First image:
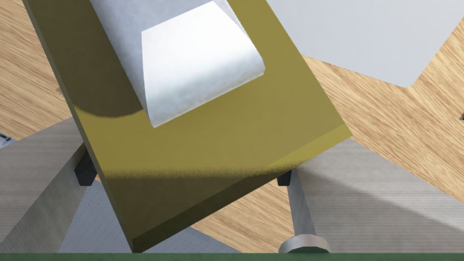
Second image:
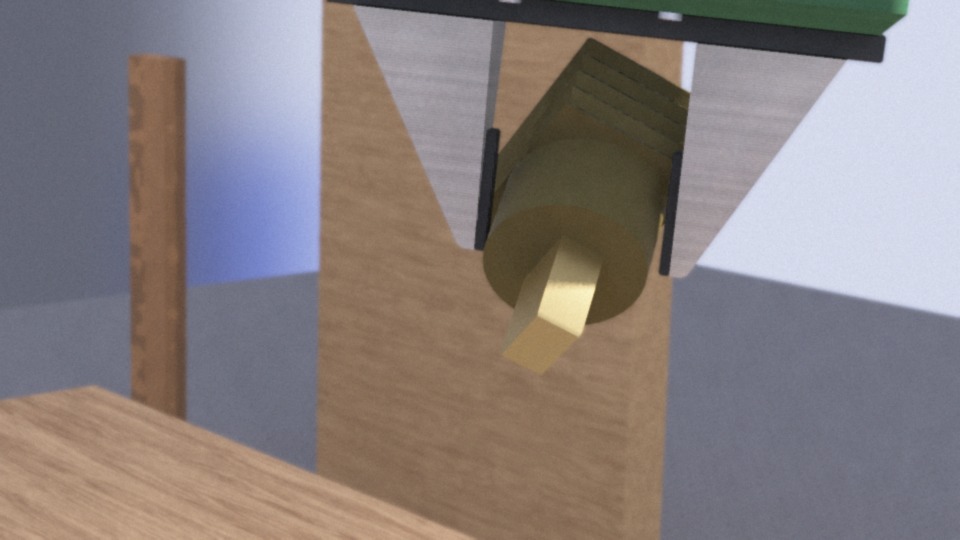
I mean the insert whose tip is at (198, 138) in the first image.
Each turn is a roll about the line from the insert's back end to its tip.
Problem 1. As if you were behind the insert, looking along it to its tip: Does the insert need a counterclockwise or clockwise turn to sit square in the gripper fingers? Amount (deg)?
Clockwise, 28°
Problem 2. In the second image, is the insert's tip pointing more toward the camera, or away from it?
Toward
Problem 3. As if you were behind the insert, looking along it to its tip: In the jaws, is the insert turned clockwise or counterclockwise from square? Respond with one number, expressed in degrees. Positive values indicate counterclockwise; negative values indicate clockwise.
28
